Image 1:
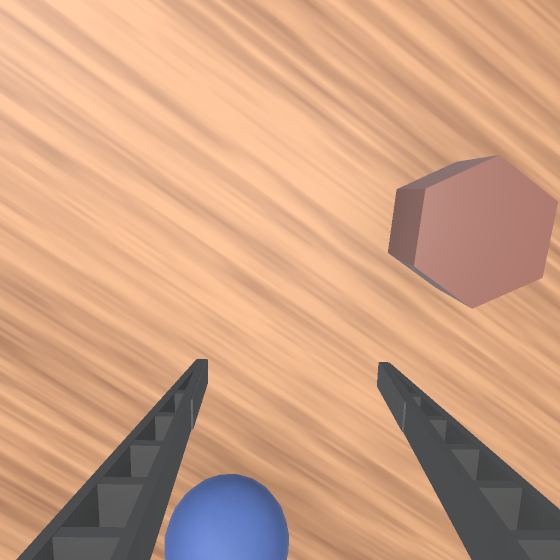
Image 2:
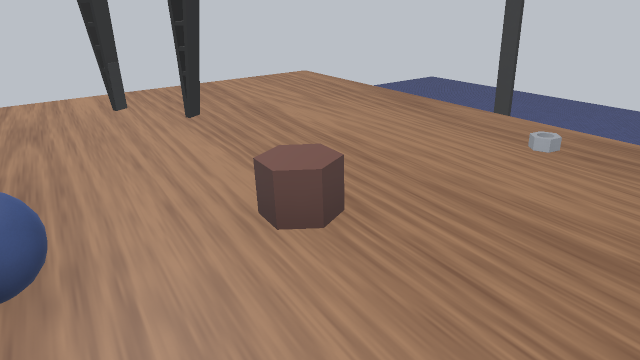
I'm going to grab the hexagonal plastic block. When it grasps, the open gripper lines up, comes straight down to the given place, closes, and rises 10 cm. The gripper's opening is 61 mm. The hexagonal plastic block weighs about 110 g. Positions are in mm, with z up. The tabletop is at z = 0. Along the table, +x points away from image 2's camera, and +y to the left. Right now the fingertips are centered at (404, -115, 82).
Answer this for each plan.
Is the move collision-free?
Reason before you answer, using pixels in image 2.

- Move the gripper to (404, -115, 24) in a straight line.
Path of the gripper's tip: (155, 112) to (168, 190)
Height above the table: 82 mm to 24 mm
Nothing is in the way.
Answer: Yes.
